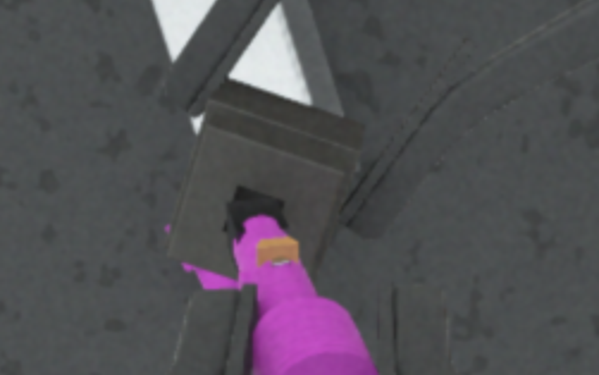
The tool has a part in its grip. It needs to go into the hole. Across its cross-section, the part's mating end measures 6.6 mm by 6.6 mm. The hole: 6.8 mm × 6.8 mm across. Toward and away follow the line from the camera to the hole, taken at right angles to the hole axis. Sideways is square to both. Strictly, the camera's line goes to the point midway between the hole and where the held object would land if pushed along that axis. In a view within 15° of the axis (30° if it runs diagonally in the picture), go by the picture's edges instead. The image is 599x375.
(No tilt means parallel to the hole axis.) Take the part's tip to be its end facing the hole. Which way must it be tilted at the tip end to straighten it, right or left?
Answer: right
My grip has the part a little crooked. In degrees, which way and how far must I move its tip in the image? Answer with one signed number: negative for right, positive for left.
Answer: -17°
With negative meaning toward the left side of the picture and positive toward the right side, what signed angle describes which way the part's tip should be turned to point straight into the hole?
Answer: +17°
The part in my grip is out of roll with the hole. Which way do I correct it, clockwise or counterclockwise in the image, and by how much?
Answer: Clockwise, by 20°.
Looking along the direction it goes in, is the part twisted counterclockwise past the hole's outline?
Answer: Yes.
